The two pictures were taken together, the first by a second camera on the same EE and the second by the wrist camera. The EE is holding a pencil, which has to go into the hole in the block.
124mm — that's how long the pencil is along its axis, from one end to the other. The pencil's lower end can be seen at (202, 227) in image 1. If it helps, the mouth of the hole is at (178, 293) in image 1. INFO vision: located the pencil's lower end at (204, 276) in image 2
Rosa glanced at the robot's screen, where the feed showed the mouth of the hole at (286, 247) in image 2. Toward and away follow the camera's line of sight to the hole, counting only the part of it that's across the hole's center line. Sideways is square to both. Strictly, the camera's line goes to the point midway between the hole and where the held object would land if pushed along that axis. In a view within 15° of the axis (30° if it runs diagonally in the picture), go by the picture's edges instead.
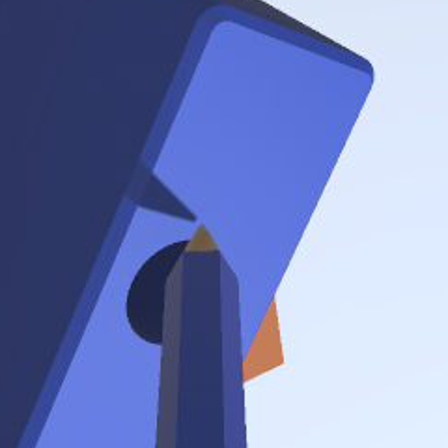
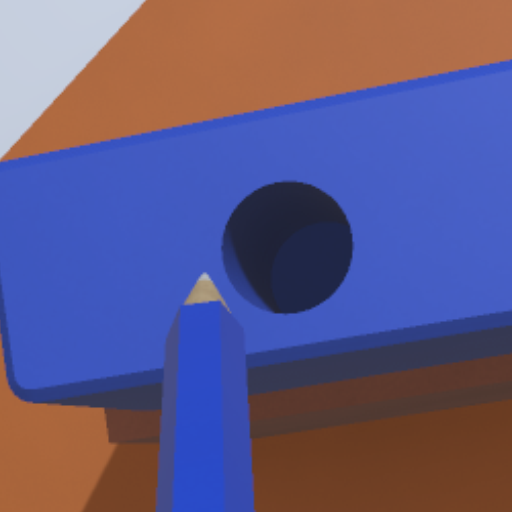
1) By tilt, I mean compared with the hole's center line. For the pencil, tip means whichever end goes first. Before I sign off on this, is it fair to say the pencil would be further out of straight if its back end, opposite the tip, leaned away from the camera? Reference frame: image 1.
No
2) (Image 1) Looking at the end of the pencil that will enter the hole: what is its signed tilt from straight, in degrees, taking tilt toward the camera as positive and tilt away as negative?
-25°
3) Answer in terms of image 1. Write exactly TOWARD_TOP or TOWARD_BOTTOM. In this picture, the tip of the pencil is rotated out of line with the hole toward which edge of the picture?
TOWARD_TOP
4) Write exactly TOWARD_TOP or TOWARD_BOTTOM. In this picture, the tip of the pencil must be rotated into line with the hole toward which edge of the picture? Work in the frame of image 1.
TOWARD_BOTTOM
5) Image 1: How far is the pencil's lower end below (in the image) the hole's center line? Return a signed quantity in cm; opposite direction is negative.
-0.9
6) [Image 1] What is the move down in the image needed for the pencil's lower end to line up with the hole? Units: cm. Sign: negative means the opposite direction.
+0.9
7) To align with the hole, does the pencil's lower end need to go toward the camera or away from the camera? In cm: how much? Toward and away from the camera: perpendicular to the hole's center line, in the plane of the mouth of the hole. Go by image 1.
Away, 0.6 cm
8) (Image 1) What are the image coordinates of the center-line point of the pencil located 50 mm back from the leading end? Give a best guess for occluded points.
(201, 391)
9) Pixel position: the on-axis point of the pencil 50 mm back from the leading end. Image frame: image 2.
(204, 457)
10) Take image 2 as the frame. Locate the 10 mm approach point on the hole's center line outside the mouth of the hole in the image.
(273, 237)
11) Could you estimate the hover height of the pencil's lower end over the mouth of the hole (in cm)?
0.1 cm
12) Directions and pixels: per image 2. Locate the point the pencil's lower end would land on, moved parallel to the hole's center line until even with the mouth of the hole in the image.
(206, 277)
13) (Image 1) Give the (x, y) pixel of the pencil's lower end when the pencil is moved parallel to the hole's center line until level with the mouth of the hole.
(197, 223)
